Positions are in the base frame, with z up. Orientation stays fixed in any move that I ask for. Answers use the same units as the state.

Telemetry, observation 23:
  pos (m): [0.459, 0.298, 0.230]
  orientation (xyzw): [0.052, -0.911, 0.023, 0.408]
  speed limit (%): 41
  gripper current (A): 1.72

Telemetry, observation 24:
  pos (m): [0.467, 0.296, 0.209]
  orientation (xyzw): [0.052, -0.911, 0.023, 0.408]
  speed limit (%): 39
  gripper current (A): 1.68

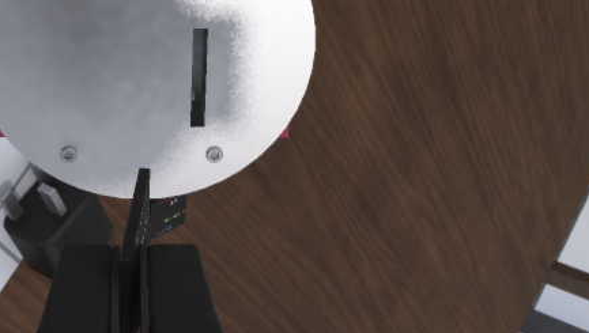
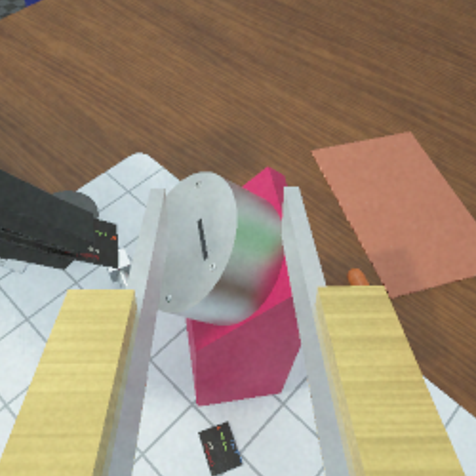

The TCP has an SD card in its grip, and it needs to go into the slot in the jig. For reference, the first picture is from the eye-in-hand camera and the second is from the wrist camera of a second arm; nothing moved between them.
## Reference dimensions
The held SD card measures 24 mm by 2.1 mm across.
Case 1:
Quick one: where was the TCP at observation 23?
[0.459, 0.298, 0.230]

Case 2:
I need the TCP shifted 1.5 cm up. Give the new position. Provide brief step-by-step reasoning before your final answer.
Now at [0.467, 0.296, 0.209]
Move by [0.000, 0.000, 0.015]
x: 0.467 + 0.000 = 0.467
y: 0.296 + 0.000 = 0.296
z: 0.209 + 0.015 = 0.224
So: [0.467, 0.296, 0.224]
